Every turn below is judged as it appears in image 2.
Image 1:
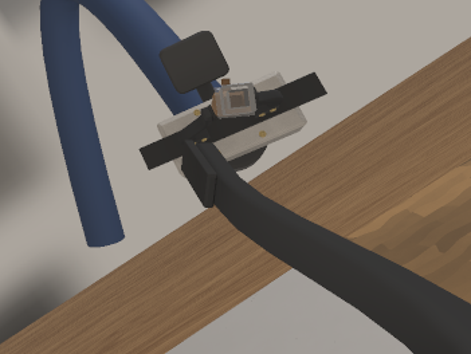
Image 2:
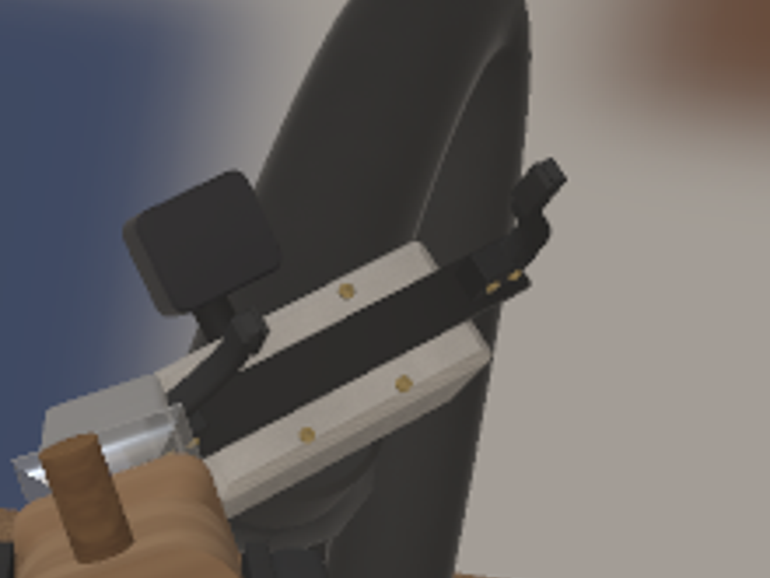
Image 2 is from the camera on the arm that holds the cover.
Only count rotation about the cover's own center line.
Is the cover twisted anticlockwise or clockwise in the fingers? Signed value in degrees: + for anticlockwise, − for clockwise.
+19
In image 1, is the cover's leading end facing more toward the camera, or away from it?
Toward
